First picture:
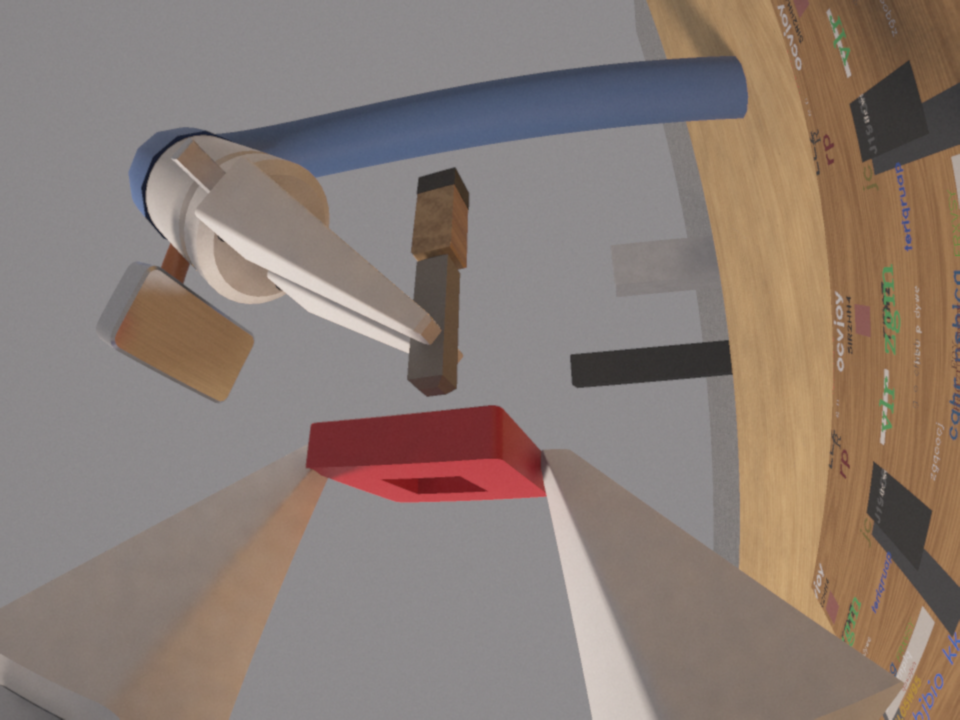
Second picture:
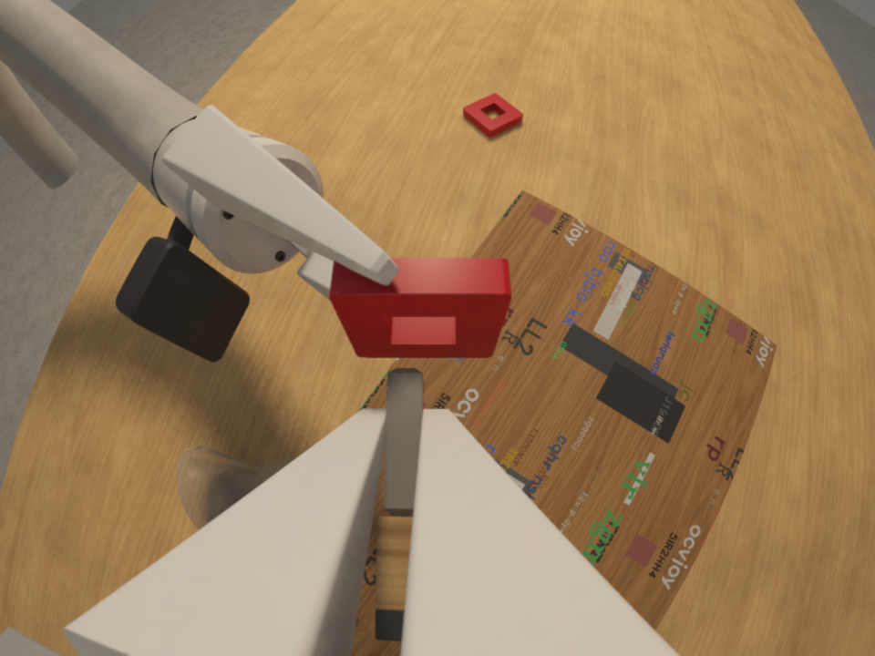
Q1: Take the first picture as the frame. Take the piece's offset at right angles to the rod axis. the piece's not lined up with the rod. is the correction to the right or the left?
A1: to the left
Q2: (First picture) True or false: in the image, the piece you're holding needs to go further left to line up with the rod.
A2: True
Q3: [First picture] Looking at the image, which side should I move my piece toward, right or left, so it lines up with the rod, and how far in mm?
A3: Left, 1.9 mm
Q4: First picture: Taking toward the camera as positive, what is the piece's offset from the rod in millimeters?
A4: -3.7 mm
